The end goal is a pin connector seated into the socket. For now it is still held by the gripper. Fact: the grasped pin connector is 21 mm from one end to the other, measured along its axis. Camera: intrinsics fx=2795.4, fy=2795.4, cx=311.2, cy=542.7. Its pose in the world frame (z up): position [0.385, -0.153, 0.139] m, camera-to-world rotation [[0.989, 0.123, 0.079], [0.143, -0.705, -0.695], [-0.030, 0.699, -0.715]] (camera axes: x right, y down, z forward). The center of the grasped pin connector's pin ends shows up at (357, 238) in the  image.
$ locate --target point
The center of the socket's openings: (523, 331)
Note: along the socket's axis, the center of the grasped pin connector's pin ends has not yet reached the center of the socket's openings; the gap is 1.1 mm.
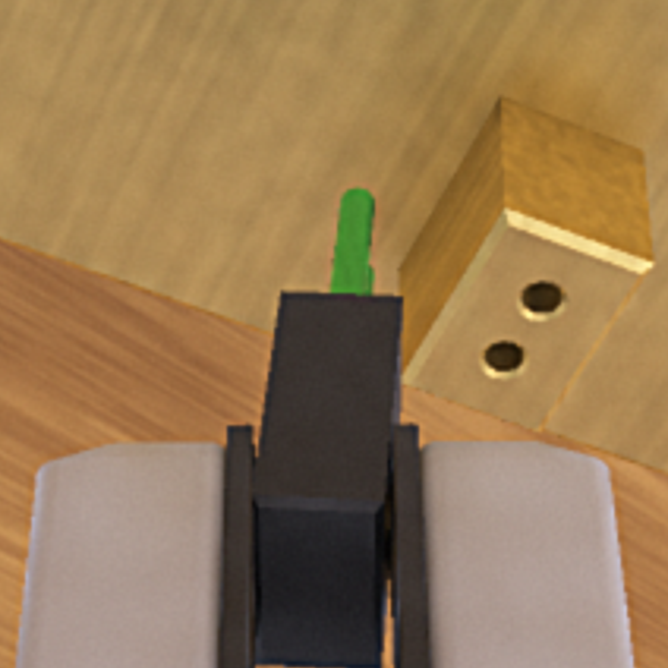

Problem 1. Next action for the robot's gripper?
Swing the pin connector's tail end 2.7° right and 2.7° away from the camera, pivoting on its tip. Roll it 24.0° clockwise, as seen from its tail end. Shift the pin connector 6.7 mm right and 5.8 mm away from the camera. Then guide it straight in.
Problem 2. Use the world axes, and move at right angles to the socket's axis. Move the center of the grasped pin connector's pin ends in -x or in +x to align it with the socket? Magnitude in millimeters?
7.6 mm +x
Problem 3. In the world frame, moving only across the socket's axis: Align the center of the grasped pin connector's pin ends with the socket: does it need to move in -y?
Yes
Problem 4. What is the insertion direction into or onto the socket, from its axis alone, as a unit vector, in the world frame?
[0.00, 0.00, -1.00]
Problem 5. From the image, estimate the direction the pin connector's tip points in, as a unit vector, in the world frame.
[0.06, -0.04, -1.00]
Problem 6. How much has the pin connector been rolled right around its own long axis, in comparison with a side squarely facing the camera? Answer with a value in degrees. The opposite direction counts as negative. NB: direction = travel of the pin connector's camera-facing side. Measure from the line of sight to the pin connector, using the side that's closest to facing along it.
-5.1
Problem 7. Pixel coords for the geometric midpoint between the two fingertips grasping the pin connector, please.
(323, 490)
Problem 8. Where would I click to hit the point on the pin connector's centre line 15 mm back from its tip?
(329, 481)
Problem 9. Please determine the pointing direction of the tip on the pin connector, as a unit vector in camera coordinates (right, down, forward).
[0.08, -0.66, 0.74]
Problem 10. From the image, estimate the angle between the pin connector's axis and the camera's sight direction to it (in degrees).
35.6
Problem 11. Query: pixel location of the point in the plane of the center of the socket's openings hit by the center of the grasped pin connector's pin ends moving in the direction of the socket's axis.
(358, 221)
